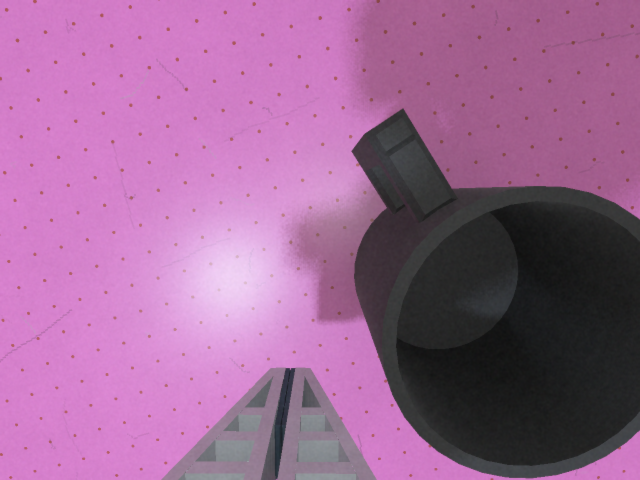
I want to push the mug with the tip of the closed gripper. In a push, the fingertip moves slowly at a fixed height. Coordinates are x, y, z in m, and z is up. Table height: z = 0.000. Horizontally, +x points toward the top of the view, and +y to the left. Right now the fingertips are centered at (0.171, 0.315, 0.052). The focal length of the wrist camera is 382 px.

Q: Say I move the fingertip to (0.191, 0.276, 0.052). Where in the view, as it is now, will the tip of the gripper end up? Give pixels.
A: (418, 326)

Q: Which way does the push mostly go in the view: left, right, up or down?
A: right

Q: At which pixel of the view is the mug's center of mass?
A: (456, 278)

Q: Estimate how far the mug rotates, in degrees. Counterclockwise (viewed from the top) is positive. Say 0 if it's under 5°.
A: 0
